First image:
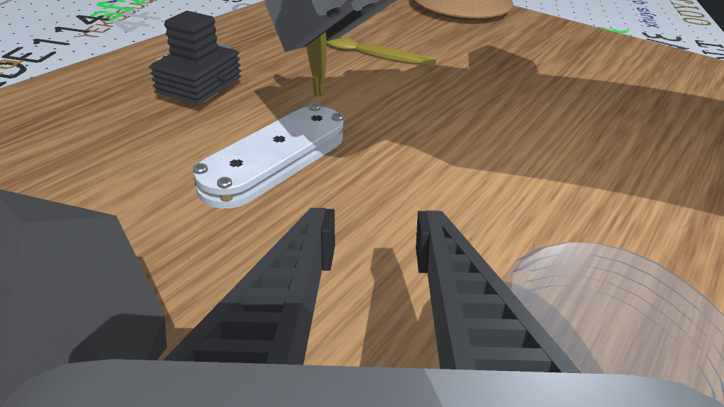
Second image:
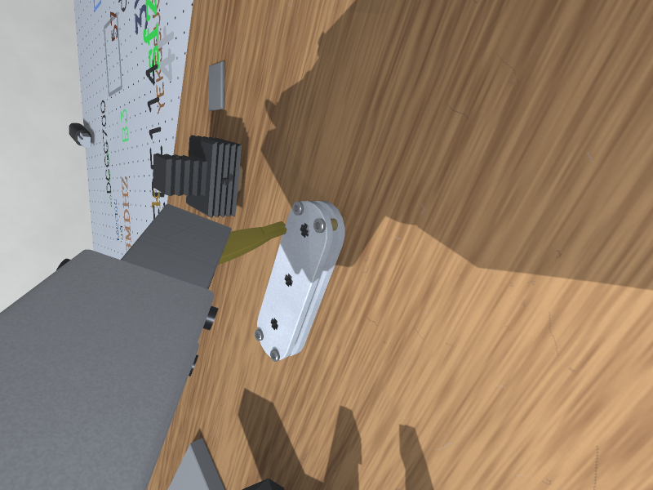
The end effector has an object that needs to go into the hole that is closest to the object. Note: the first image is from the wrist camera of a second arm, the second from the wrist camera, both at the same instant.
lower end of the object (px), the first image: [319, 93]
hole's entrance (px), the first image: [316, 118]
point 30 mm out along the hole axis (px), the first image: [316, 57]
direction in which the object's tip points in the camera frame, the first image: [-0.01, 0.63, 0.77]
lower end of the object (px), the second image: [282, 227]
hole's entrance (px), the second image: [304, 230]
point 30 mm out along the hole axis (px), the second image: [239, 235]
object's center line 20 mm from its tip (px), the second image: [237, 242]
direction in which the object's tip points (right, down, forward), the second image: [0.70, -0.29, 0.65]
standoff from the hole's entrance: 12 mm
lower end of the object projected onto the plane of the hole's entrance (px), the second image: [306, 225]
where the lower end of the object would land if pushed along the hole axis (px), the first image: [319, 116]
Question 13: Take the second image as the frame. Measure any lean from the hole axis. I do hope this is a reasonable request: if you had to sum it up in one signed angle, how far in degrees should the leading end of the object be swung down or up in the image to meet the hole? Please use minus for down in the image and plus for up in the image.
-12°
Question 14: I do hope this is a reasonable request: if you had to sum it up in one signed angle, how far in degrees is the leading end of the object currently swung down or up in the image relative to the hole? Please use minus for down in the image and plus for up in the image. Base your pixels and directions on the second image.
+12°
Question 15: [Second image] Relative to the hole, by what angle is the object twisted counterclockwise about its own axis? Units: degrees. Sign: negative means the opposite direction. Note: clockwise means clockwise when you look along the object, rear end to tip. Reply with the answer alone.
-9
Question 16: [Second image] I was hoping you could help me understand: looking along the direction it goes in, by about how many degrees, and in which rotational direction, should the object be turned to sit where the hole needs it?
9° counterclockwise
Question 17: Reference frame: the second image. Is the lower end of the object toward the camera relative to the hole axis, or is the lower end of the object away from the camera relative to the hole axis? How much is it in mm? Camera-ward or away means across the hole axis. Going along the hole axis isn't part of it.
toward, 1 mm
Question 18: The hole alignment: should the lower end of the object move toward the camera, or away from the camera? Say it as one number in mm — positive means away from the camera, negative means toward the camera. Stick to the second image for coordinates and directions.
1
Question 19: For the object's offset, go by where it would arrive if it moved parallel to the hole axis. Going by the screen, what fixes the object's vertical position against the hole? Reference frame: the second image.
Bring it lower
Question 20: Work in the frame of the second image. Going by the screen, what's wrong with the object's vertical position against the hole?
It's high
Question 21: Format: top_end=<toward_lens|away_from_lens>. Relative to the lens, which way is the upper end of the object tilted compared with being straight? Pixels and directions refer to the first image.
top_end=toward_lens
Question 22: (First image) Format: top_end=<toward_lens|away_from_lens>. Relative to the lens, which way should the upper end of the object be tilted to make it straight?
top_end=away_from_lens
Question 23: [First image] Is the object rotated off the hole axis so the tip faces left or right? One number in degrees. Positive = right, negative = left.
3
